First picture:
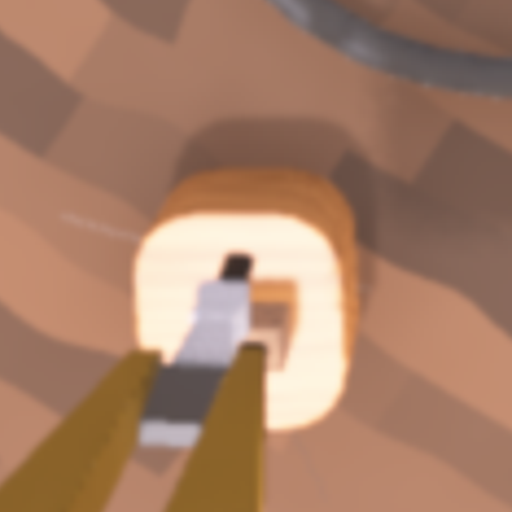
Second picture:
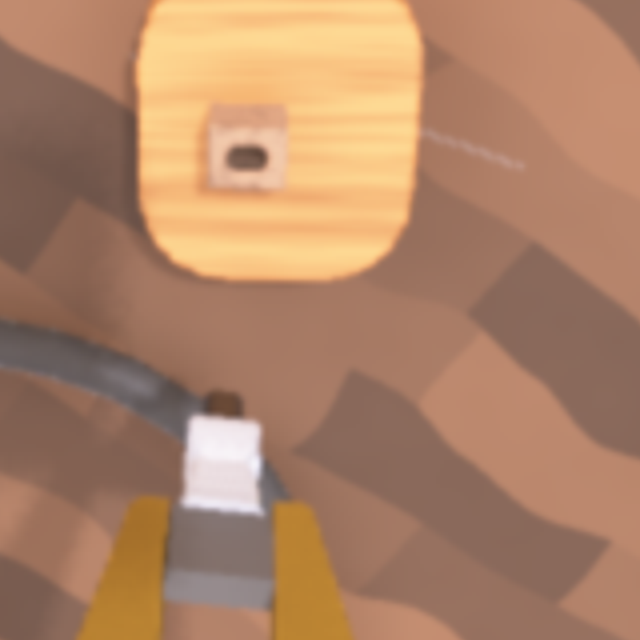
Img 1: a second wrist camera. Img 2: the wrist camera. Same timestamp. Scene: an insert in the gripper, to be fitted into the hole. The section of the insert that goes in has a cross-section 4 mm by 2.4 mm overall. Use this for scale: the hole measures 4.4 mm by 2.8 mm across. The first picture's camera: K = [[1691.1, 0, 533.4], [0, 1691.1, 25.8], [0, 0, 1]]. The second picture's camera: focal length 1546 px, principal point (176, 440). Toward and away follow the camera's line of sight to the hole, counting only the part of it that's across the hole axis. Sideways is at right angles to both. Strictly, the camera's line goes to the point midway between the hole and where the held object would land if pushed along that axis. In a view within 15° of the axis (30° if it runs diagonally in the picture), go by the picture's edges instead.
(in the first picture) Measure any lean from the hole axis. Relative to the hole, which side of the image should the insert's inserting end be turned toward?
Right
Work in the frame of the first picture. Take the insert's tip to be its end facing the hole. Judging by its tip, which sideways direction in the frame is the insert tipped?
Left
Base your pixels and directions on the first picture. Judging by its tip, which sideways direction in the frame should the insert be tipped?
Right
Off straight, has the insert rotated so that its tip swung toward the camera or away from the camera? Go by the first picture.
Toward the camera
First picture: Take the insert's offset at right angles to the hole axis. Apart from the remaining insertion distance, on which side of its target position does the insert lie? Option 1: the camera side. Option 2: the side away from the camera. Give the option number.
1
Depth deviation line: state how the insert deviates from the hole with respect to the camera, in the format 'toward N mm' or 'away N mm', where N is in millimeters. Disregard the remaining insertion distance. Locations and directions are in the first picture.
toward 19.2 mm
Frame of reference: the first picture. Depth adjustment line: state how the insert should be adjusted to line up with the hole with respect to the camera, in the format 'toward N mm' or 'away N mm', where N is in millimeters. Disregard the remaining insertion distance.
away 19.2 mm
